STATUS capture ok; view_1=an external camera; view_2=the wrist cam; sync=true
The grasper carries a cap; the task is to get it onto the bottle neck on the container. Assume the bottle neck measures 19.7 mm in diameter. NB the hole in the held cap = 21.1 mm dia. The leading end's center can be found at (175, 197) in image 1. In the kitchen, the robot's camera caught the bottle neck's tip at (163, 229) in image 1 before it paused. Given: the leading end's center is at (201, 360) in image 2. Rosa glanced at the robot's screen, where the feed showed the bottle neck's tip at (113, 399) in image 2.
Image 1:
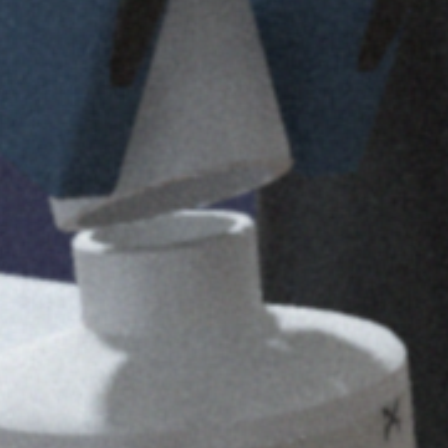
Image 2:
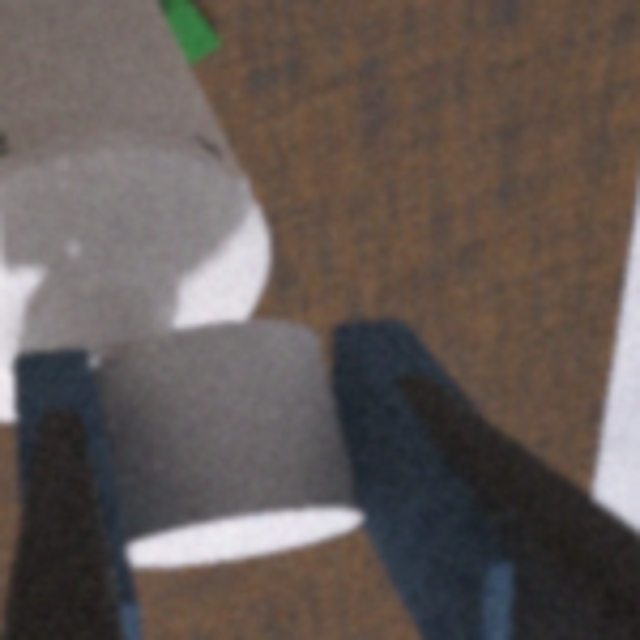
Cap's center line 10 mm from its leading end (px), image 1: (150, 103)
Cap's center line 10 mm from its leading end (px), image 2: (220, 454)
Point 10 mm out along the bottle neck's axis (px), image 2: (135, 473)
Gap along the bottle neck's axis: 6.0 mm
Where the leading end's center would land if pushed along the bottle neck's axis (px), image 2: (185, 317)
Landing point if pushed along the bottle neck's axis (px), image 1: (181, 254)
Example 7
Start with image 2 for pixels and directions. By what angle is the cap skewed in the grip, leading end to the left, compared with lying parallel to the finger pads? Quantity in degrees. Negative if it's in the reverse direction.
2
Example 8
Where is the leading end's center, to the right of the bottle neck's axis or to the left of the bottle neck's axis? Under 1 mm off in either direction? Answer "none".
Right
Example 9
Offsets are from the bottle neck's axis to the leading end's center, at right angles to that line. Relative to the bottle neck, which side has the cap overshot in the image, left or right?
Right
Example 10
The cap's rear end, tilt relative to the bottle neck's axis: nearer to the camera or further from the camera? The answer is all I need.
Further
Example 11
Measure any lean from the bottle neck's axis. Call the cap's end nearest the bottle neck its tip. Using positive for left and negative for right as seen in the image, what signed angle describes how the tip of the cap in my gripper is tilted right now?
-9°
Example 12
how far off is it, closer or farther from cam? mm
closer, 10.2 mm
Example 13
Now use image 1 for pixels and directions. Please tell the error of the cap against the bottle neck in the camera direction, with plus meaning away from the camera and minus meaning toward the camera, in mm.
-14.7 mm
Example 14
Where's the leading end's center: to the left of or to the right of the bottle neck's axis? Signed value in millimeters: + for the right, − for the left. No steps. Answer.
1.7
